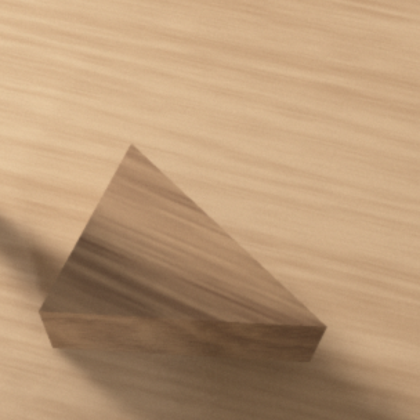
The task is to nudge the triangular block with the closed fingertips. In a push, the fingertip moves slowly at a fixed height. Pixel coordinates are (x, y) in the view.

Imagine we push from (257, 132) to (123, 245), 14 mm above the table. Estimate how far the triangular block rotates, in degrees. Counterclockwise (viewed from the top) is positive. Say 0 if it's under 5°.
37
